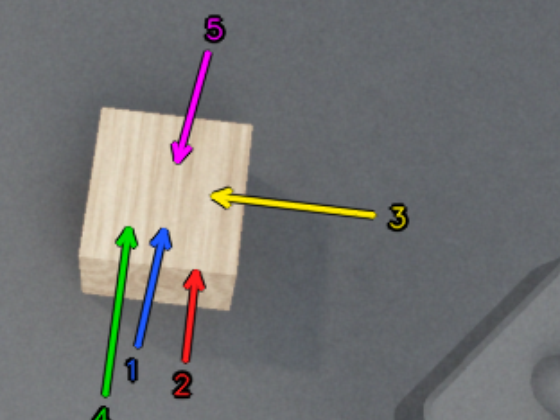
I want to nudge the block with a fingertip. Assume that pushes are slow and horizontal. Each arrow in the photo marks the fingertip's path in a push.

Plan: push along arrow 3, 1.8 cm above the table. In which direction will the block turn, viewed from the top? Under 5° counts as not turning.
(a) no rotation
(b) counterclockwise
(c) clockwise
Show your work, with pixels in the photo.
The push goes from [372, 215] to [214, 196].
In the photo, it goes mostly left.
The center of mass is at [166, 210].
The push's line passes above the center of mass.
Pushing left, above the center of mass, turns it counterclockwise.
Answer: b
